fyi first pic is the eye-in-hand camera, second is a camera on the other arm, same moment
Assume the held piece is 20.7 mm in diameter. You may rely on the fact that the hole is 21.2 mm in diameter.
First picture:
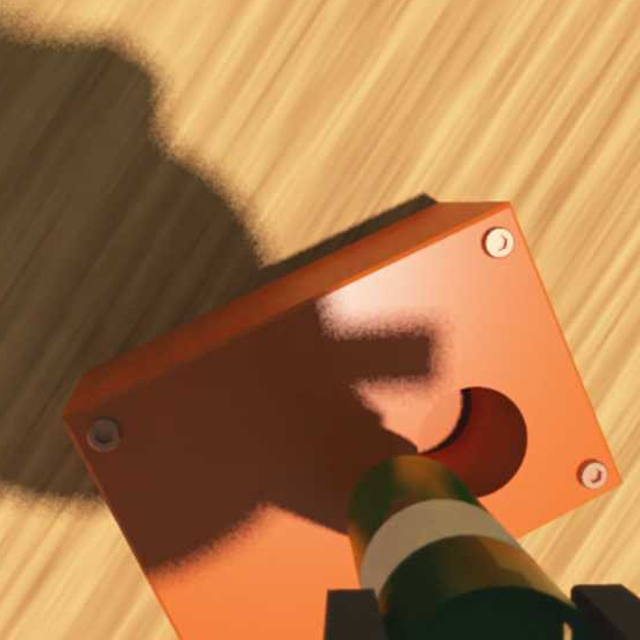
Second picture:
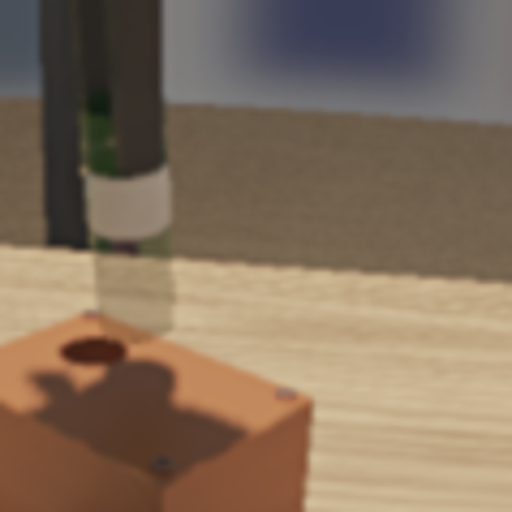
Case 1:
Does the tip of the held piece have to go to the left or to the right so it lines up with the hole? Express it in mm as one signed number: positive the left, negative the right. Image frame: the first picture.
-16.3
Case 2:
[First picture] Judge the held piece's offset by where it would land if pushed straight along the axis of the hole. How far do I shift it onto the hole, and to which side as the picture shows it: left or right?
16.3 mm to the right
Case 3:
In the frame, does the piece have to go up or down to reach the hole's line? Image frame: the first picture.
It has to go up in the frame.
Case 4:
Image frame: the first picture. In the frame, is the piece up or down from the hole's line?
It's down from the line in the frame.
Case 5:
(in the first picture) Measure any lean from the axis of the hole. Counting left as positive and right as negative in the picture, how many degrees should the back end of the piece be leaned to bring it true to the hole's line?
-9°
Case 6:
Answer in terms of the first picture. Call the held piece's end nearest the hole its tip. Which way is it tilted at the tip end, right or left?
right
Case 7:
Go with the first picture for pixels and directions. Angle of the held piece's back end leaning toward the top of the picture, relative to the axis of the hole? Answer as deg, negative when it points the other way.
7
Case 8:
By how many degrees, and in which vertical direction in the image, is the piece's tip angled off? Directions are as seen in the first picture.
7° down
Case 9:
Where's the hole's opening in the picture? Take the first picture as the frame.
(473, 443)
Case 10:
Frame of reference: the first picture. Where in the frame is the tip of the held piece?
(408, 516)
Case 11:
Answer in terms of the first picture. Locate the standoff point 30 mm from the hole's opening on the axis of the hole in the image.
(545, 498)
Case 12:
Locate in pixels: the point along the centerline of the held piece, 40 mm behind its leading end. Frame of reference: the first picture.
(453, 603)
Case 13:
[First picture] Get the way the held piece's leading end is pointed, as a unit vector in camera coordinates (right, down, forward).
[-0.01, -0.01, 1.00]
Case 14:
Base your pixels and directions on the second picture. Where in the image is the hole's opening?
(93, 350)
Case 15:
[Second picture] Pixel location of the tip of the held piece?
(137, 323)
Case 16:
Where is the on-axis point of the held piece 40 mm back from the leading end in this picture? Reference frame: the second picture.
(128, 192)
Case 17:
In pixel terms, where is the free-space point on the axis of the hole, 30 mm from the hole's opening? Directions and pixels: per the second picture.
(90, 253)
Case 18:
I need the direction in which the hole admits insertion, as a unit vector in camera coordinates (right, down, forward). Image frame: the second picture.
[-0.02, 0.94, 0.35]
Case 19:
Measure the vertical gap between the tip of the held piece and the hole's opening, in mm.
14.3 mm
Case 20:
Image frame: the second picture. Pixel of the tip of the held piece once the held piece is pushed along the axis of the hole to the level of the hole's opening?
(138, 370)
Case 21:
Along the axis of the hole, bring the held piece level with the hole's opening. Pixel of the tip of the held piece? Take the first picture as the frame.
(386, 488)
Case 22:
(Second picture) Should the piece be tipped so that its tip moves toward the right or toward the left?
Its tip should move toward the left.
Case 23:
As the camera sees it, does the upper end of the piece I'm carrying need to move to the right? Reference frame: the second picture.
Yes
